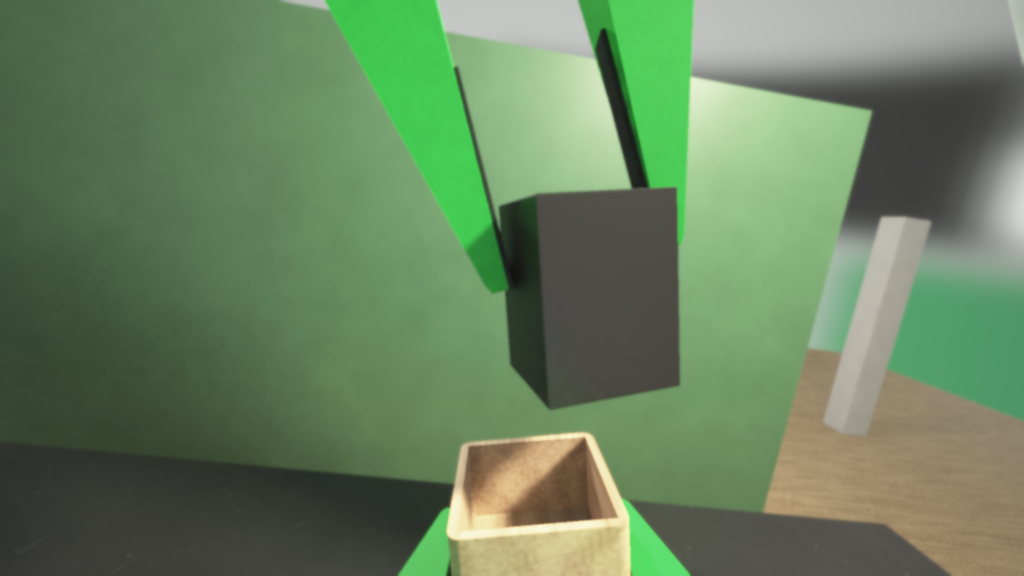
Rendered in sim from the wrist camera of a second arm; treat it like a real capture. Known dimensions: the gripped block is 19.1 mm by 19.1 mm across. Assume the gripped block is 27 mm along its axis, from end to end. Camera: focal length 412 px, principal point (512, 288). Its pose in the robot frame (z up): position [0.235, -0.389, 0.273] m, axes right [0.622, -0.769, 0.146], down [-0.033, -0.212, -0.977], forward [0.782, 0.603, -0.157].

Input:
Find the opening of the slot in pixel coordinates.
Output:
(531, 476)

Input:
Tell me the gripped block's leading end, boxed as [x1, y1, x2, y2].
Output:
[510, 349, 680, 411]

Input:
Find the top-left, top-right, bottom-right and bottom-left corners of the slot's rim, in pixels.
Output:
(468, 446), (585, 436), (618, 518), (456, 532)

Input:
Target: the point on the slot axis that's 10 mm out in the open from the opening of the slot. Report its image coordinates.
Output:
(527, 415)

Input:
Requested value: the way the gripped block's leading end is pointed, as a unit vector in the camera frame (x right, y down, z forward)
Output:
[0.07, 0.99, 0.14]

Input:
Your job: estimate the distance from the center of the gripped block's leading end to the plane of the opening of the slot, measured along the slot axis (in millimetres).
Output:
15 mm

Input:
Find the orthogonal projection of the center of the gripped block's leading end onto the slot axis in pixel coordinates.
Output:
(525, 384)

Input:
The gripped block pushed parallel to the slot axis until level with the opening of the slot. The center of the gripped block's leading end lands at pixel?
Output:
(590, 463)

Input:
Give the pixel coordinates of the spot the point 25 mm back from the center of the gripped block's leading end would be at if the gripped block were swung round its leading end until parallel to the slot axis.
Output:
(578, 209)

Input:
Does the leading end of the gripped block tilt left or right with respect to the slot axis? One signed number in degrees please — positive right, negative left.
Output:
0

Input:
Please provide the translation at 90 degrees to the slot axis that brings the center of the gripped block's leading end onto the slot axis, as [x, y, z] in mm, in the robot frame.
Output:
[-7.6, 5.7, -2.0]

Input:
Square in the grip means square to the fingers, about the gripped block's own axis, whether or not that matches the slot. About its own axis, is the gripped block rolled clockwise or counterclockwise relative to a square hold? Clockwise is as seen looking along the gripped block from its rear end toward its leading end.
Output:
Counterclockwise

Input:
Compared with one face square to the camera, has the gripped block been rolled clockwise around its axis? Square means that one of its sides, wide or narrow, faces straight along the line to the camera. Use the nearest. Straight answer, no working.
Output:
No

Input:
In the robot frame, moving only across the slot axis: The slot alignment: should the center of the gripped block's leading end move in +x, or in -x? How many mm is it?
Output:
-x, 8 mm

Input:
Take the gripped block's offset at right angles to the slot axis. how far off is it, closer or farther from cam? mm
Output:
farther, 3 mm

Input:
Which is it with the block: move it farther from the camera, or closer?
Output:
Move it closer to the camera, 3 mm.

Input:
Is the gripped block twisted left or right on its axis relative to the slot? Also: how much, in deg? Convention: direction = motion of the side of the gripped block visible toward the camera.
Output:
Right, 13 degrees

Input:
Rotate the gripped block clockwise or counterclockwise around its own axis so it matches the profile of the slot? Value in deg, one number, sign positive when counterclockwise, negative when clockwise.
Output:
-13

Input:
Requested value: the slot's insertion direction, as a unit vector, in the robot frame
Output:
[0.13, -0.17, -0.98]

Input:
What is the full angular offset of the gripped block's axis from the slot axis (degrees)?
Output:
1 degree
